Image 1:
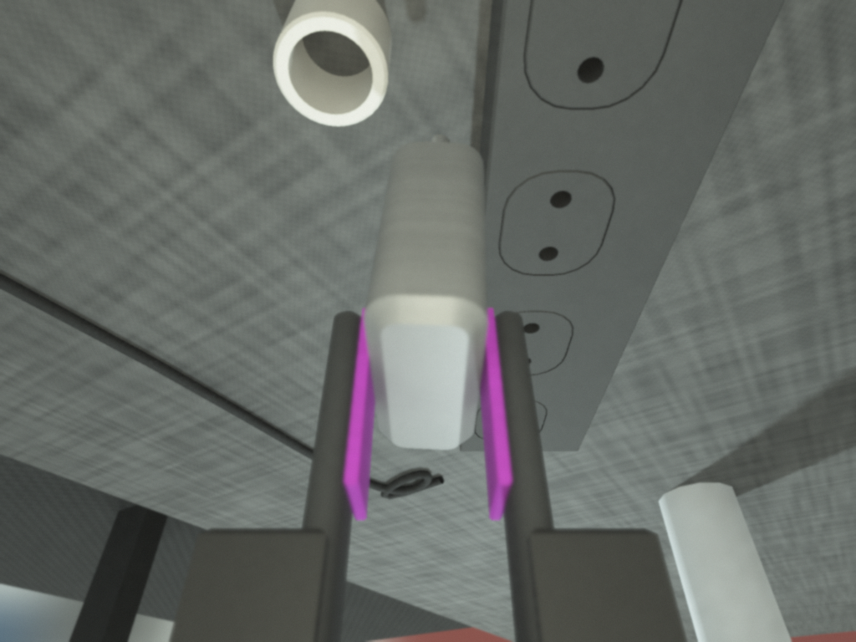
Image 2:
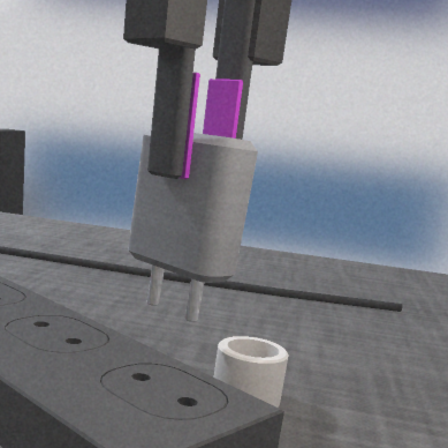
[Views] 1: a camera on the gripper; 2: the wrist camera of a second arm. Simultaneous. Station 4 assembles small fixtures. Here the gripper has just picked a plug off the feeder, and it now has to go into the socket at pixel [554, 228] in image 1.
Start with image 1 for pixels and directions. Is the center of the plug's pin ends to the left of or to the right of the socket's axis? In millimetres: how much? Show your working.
Leading end at x=439, y=179, socket at x=554, y=228
Gap along the axis ≈ 9.2 mm
Pushed straight in, it lands at x=439, y=157
Its miss has a component of 103.6 px to the left
Scale that way ≈ 3.92 px/mm
Offset = 103.6 / 3.92 = 26.4 mm
Answer: 26.4 mm left
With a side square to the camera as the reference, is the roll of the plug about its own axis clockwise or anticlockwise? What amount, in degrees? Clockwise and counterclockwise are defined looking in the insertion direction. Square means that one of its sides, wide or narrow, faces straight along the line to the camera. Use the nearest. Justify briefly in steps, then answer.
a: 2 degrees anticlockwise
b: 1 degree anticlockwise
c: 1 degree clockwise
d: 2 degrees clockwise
Across its leading end, its midline runs from x=430, y=179 to x=448, y=179
Square to the camera, that would run from x=430, y=179 to x=448, y=180
So it's rolled about 2° anticlockwise
Answer: a
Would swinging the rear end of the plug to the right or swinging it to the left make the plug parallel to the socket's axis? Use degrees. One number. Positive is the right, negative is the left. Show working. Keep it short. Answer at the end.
Leading end at x=439, y=179
50 mm back along its center line: x=428, y=348
If it were straight, that would be at x=443, y=351
The difference has a component of 14.4 px to the left
At about 5.78 px/mm, that's 14.4 / 5.78 = 2.5 mm
Its rear end leans asin(2.5 / 50) = 3° that way, so its leading end points to the right
Answer: 3
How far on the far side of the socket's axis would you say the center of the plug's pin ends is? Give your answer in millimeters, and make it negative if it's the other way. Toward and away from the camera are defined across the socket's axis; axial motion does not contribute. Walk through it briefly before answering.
Image 1: leading end at x=439, y=179, socket at x=554, y=228
Image 2: leading end at x=171, y=312, socket at x=57, y=332
Let g be the gap along the axis, d the offset away from image 1's camera, and s the offset to the right in image 1
s ≈ -26.5 mm
In image 1 it looks -17.7 mm out along the axis: 0.66 g + 0.74 d + 0.1 s = -17.7
In image 2 it looks 8.9 mm out along the axis: 0.94 g + 0.23 d - 0.25 s = 8.9
Solving: g = 9.5 mm, d = -28.8 mm
Answer: -28.8
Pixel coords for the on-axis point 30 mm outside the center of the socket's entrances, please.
x=573, y=309
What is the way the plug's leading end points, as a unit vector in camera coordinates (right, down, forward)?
[0.05, -0.75, 0.66]
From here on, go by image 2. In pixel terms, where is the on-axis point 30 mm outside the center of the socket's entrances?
x=61, y=245
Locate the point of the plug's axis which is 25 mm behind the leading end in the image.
x=182, y=240
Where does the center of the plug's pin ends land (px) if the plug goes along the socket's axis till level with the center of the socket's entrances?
x=168, y=337
